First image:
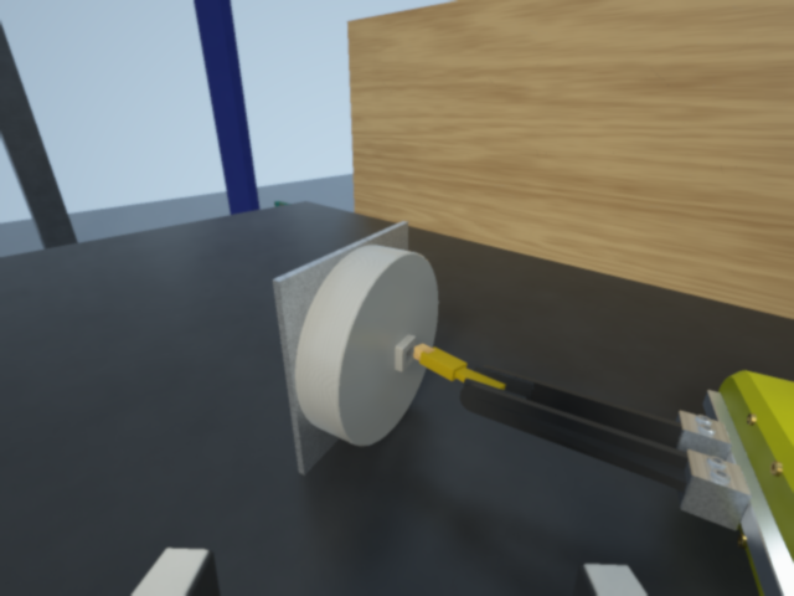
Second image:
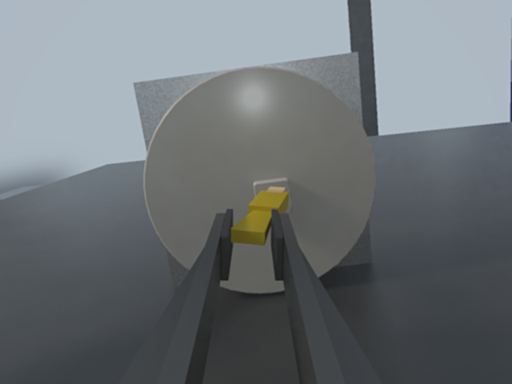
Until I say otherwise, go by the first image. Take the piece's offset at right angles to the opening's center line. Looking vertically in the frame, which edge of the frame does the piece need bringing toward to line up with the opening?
The bottom edge
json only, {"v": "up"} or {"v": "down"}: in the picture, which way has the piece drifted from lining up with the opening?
{"v": "up"}
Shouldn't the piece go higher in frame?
No
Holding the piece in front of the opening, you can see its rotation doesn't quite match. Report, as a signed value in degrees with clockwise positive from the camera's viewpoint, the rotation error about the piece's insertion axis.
+8.0 degrees
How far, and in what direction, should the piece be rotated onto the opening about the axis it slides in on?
8.0 degrees counterclockwise
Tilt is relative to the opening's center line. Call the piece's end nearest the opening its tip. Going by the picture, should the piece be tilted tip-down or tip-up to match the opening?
tip-down
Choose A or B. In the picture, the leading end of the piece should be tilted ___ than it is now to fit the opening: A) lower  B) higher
A
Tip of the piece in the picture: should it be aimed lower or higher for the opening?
lower
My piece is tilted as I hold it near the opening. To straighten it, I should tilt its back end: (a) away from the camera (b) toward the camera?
a
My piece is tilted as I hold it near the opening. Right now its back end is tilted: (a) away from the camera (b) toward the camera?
b
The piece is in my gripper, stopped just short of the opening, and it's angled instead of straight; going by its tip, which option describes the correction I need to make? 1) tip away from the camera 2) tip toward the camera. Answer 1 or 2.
2
